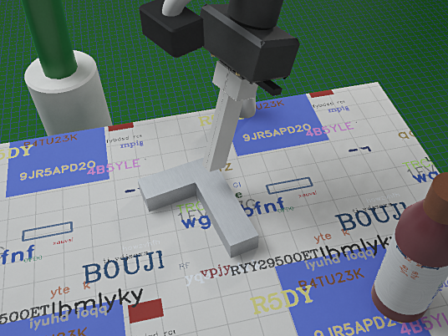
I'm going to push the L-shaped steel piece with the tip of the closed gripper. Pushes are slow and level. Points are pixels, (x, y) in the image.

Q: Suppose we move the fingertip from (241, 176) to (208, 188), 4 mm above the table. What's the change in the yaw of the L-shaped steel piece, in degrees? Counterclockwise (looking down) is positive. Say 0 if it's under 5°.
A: 18
